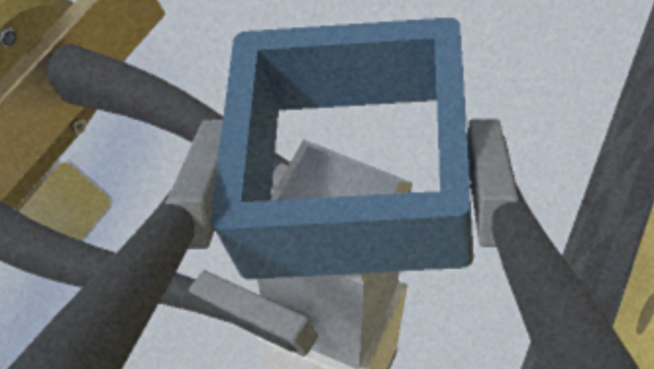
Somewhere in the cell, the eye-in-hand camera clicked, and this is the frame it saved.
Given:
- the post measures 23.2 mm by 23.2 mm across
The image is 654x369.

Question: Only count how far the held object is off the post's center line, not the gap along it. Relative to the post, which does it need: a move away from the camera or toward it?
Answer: toward

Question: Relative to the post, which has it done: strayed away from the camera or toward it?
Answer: away

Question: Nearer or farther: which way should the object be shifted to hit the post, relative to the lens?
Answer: Nearer

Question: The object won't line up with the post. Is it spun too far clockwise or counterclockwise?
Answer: It's spun 23° too far counterclockwise.

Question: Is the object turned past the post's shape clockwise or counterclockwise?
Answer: counterclockwise

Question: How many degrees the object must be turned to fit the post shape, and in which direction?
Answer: 23° clockwise

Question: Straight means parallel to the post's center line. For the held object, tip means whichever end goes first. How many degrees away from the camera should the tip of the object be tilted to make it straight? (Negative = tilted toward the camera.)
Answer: 4°

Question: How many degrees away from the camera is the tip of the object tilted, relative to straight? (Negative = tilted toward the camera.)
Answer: -4°

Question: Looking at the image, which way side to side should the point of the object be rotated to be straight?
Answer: Left

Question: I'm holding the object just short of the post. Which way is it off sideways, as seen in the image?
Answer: Right.

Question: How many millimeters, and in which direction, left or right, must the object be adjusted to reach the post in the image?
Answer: 4.7 mm, left
